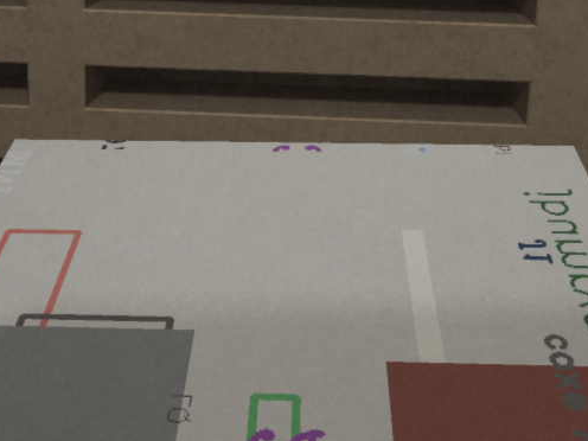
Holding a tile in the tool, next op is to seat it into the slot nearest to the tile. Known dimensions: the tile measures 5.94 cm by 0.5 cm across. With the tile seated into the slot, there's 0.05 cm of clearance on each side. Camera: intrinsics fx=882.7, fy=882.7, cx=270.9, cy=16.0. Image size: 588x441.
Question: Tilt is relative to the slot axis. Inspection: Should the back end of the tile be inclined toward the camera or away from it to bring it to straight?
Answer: The back end should be inclined 14° toward the camera.

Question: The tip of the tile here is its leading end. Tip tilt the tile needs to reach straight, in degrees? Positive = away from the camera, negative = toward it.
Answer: +14°

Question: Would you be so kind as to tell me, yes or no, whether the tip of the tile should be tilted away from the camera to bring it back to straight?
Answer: Yes

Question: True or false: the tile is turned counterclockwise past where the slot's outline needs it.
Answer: True

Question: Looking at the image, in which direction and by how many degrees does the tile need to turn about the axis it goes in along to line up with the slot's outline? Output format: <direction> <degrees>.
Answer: clockwise 2

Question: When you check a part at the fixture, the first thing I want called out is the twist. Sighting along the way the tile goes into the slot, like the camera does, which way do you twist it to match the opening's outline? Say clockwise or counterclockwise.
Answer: clockwise

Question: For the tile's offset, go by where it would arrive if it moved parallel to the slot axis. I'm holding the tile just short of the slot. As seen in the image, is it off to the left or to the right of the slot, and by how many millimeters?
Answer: To the left, 2 mm

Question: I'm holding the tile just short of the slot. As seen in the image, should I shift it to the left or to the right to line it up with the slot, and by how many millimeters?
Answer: To the right, 2 mm

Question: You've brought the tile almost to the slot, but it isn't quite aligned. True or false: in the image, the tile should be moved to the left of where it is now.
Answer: False
